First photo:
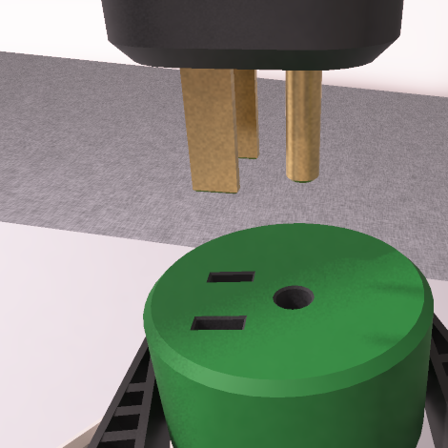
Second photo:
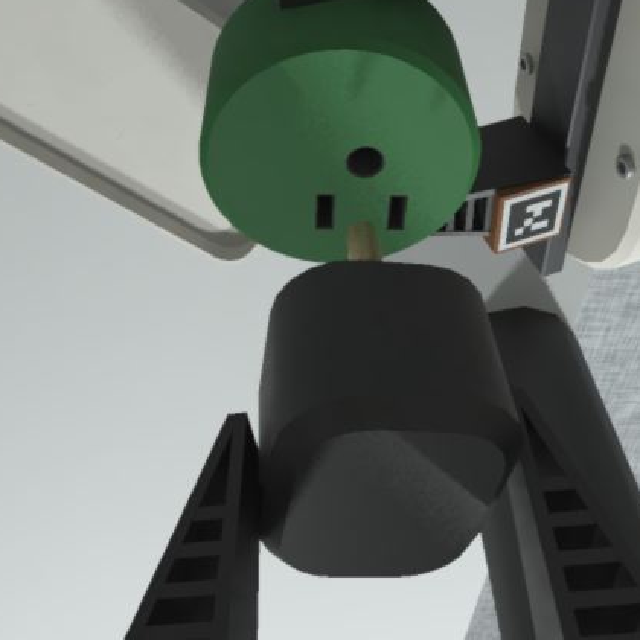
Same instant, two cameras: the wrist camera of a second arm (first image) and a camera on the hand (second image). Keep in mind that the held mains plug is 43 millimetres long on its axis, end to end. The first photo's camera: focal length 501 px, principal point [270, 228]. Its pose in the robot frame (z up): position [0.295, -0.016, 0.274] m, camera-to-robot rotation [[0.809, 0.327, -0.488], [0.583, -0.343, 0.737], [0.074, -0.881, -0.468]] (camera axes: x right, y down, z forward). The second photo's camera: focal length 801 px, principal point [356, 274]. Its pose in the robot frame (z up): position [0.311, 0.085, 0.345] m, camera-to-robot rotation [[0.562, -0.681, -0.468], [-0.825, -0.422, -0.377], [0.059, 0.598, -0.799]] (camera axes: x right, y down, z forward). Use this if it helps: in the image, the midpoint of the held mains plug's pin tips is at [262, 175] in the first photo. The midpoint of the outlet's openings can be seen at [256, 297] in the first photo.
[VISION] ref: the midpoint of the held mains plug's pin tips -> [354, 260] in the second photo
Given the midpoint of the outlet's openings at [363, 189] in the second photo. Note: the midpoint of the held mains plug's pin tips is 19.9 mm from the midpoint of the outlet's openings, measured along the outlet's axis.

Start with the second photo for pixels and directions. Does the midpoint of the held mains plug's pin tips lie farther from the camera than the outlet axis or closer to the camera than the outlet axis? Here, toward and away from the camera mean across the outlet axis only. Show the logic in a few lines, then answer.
The second photo: tip at [354, 260], outlet at [363, 189]
The first photo: tip at [262, 175], outlet at [256, 297]
Let g be the gap along the axis, d the offset away from the second photo's camera, and s the offset to the right in the second photo
s ≈ -2.2 mm
In the second photo it looks 10.6 mm out along the axis: 0.63 g + 0.77 d + 0.01 s = 10.6
In the first photo it looks 2.7 mm across the axis (right is positive): -1.0 d - 0.04 s = 2.7
Solving: g = 20.1 mm, d = -2.6 mm
So: Closer

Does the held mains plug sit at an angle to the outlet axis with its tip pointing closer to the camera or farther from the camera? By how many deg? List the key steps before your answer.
Tip at [354, 260]
30 mm back along its center line: [375, 419]
If it were straight, that would be at [365, 427]
The difference has a component of 6.9 px closer to the camera
At about 4.55 px/mm, that's 6.9 / 4.55 = 1.5 mm
Its tail end leans asin(1.5 / 30) = 3° that way, so its tip points farther from the camera
So: Farther, 3°

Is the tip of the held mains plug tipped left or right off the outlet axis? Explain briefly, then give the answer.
Tip at [354, 260]
30 mm back along its center line: [375, 419]
If it were straight, that would be at [365, 427]
The difference has a component of 10.8 px right
At about 7.98 px/mm, that's 10.8 / 7.98 = 1.4 mm
Its tail end leans asin(1.4 / 30) = 3° that way, so its tip points left
So: Left

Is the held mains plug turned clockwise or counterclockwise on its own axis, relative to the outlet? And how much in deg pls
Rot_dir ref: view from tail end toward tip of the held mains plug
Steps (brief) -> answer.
Across its tip, its midline runs from [308, 257] to [400, 264]
Matched to the outlet, that would run from [308, 261] to [400, 260]
So it's rolled about 7° clockwise
So: Clockwise, 7°
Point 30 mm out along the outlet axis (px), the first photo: [237, 111]
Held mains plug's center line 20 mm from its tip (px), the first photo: [258, 29]
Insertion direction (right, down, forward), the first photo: [0.07, 0.89, 0.45]
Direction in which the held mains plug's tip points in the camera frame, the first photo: [0.02, 0.87, 0.49]
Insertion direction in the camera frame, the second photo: [-0.05, -0.71, 0.70]
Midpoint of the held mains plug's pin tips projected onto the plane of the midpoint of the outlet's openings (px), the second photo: [349, 179]
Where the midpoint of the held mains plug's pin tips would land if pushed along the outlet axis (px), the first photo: [272, 288]

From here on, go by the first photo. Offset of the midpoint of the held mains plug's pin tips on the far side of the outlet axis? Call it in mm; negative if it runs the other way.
2.2
